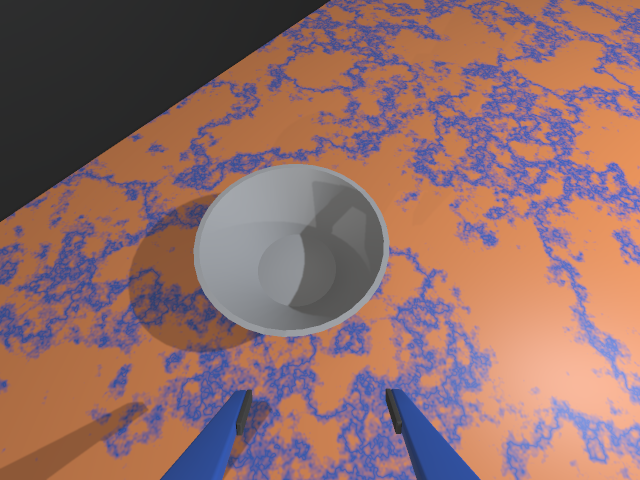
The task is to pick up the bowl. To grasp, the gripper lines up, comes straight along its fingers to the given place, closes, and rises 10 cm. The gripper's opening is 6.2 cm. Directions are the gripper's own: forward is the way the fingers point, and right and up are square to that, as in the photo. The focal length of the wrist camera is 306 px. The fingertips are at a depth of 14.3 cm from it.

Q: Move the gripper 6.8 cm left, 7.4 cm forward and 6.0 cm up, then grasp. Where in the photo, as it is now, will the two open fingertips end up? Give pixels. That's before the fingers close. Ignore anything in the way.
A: (168, 238) and (262, 237)

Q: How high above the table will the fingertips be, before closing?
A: 4.6 cm

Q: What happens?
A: It swings in the fingers, since they grip too far from its center of mass.
